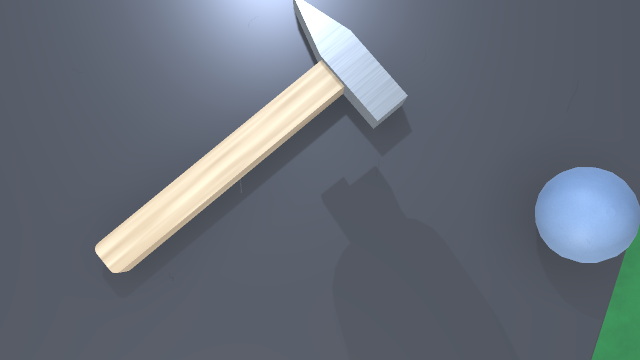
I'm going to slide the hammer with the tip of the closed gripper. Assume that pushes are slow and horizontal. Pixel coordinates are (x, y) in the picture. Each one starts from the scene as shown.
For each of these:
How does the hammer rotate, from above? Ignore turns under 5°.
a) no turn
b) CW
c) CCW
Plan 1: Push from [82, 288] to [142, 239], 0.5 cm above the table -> a
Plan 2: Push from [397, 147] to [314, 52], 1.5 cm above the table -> a
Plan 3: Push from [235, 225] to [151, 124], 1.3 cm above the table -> b
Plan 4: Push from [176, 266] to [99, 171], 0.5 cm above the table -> b
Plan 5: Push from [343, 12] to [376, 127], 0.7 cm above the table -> b
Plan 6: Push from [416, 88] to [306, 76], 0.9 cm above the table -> b
